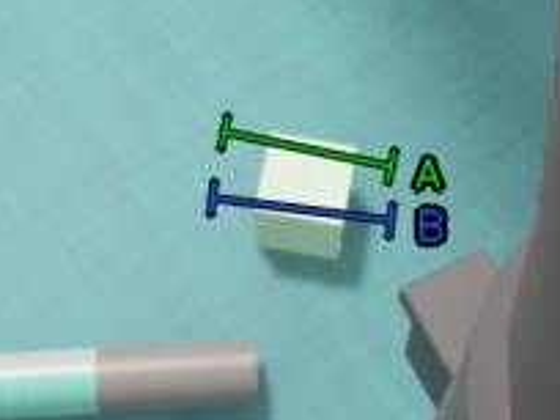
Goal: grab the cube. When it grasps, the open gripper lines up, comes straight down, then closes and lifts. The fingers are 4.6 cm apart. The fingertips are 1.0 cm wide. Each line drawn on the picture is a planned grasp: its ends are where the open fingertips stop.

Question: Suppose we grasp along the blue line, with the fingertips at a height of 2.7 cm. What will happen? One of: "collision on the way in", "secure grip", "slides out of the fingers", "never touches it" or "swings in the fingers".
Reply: never touches it
